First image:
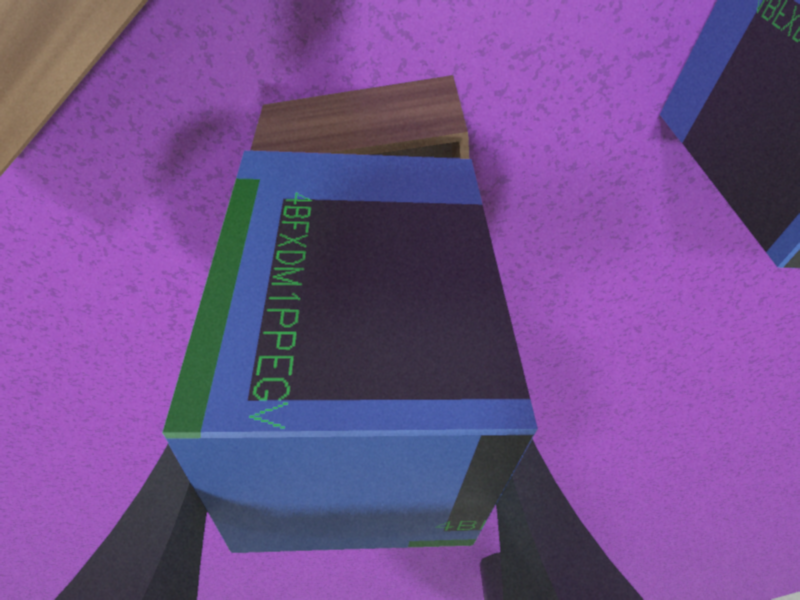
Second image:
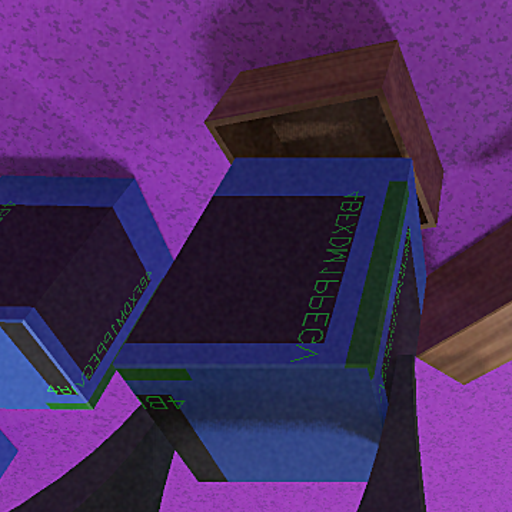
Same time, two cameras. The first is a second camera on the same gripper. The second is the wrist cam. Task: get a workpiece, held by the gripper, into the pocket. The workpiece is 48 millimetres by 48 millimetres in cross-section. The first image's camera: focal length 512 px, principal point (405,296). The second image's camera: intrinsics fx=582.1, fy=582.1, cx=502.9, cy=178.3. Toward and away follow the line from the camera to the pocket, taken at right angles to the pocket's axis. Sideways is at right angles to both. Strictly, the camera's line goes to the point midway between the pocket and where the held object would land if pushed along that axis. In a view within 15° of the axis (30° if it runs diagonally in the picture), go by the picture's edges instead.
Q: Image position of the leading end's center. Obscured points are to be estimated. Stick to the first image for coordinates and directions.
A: (358,238)
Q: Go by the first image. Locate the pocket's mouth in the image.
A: (375,233)
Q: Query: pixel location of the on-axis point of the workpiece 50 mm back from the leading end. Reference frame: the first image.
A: (356,421)
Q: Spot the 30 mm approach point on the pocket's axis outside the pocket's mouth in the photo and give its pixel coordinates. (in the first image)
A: (376,317)
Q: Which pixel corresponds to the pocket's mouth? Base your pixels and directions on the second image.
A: (328,178)
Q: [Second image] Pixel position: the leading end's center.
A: (339,221)
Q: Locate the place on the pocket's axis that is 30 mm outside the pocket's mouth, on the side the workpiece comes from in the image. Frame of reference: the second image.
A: (302,249)
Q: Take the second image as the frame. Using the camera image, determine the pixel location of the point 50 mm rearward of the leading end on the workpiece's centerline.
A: (292,369)
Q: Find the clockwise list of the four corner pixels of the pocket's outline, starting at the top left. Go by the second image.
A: (214,126), (377,95), (428,223), (288,245)
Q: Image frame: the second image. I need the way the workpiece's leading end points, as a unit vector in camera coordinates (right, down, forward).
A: [0.00, -0.63, 0.78]
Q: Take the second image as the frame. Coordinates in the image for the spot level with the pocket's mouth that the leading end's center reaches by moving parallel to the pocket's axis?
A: (347,197)
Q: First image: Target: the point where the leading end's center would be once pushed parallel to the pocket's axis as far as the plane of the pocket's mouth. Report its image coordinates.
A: (359,210)
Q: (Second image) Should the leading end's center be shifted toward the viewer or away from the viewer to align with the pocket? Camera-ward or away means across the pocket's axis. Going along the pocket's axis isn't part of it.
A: Toward
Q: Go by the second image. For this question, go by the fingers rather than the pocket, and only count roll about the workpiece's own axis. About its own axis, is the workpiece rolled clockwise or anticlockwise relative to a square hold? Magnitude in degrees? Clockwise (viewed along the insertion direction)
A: 0°
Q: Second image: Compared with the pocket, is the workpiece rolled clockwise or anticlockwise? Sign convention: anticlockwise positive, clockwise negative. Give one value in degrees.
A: -12
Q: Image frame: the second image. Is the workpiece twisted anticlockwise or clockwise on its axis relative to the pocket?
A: Clockwise
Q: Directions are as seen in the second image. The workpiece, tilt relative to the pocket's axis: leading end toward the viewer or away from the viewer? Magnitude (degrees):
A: 0°
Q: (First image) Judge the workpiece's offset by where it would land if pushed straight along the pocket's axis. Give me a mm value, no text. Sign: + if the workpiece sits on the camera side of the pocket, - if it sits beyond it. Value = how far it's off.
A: 7.7
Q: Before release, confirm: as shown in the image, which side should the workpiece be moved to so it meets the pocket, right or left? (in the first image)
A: Right
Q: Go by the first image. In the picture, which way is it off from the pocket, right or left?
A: left
